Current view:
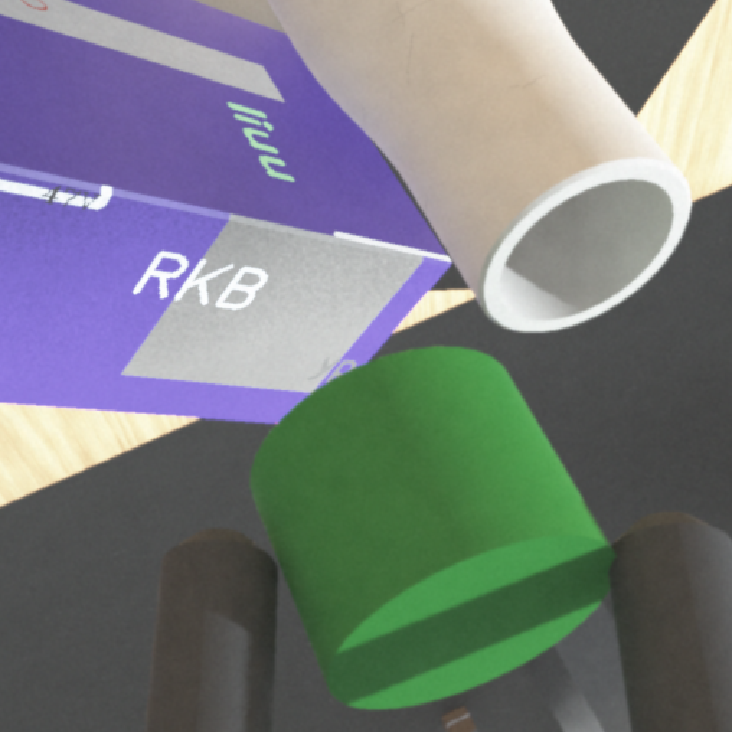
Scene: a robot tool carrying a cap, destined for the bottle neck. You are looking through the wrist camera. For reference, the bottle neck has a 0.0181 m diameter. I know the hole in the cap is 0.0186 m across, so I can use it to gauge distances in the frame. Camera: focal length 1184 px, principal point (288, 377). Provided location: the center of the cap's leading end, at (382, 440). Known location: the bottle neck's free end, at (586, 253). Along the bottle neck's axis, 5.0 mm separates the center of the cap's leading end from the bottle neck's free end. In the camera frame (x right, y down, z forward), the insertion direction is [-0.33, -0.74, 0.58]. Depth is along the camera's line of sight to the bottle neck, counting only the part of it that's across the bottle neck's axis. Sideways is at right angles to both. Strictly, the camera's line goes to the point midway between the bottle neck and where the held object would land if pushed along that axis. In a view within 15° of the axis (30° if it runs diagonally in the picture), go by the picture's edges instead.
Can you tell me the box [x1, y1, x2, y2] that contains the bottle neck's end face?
[480, 161, 693, 334]

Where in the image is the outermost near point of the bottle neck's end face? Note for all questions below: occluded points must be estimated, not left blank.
(560, 186)

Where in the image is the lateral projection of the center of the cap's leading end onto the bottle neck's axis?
(618, 299)

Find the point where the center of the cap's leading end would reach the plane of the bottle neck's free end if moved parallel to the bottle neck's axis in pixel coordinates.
(358, 393)

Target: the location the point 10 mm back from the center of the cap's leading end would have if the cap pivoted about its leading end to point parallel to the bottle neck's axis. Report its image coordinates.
(433, 546)

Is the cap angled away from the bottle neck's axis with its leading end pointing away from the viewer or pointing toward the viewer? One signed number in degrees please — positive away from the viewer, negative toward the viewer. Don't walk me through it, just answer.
0.0

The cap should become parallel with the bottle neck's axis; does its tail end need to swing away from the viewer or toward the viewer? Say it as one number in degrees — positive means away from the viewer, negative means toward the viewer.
0.0

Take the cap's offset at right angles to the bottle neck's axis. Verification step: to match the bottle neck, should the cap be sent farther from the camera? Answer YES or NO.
NO
